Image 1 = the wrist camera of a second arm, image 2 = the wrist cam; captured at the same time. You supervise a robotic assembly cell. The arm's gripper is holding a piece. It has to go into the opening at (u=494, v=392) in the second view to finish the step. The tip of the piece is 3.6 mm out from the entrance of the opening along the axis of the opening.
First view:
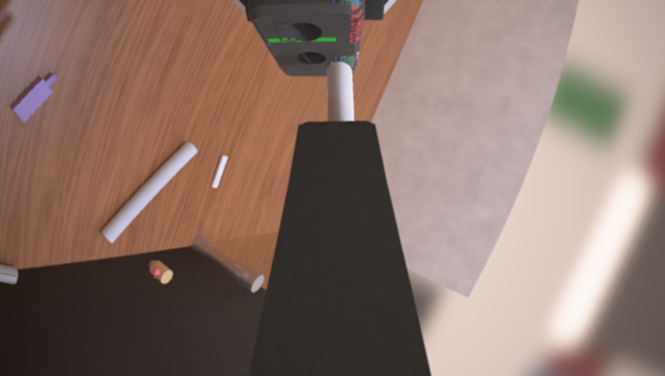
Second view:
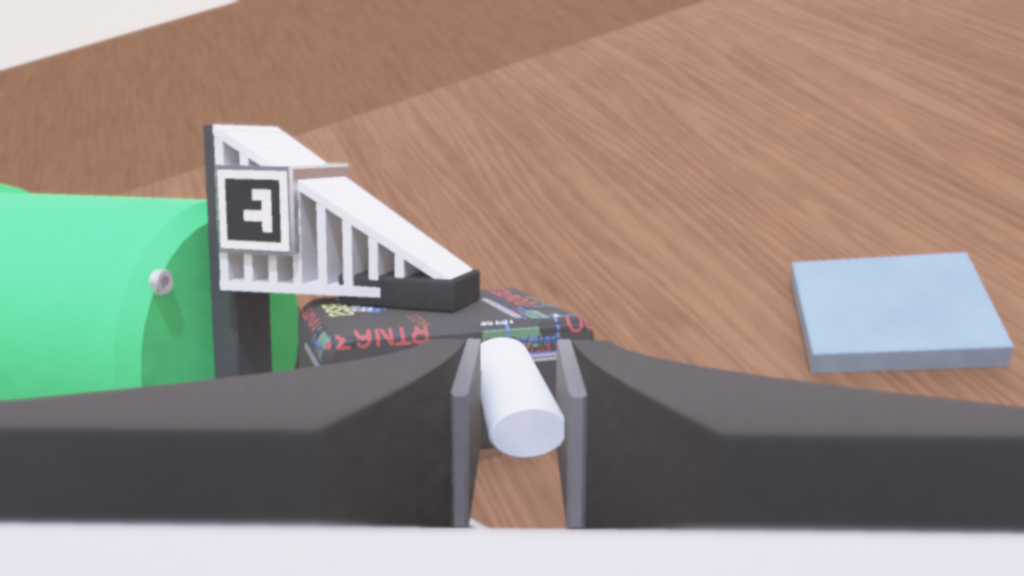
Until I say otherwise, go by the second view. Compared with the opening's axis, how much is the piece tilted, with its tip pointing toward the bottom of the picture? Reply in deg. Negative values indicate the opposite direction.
2
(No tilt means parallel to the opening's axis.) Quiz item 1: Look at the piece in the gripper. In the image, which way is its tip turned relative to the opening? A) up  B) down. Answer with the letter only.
B
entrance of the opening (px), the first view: (311,58)
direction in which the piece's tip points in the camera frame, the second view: [-0.09, -0.13, 0.99]
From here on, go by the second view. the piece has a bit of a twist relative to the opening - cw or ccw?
ccw
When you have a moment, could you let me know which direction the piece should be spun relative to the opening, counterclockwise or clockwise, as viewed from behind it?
Clockwise
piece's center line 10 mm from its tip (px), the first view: (340,103)
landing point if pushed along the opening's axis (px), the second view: (492,351)
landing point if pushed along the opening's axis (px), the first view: (339,58)
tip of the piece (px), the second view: (499,356)
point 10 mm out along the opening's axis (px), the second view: (514,408)
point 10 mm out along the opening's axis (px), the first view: (310,93)
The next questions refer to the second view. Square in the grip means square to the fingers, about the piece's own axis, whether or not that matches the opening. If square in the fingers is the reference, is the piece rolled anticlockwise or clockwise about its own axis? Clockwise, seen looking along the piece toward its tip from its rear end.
anticlockwise
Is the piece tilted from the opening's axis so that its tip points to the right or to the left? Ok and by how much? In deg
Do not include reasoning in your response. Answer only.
right, 15°
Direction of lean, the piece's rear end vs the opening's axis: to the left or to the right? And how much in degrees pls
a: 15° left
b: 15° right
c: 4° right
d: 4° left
a
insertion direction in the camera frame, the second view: [-0.35, -0.16, 0.92]
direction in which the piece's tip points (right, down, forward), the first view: [-0.02, -0.98, 0.21]
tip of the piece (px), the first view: (339,70)
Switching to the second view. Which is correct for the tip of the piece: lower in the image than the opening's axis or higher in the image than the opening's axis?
higher
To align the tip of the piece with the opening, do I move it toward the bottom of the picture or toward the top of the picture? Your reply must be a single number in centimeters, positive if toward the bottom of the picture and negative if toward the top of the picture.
0.76
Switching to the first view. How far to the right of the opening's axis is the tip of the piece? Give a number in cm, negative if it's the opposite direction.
0.76
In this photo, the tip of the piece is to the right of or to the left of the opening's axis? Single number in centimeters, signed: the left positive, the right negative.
-0.76
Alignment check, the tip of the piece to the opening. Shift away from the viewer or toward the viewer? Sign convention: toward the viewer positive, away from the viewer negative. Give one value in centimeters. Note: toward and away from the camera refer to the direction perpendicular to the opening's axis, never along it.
-0.08
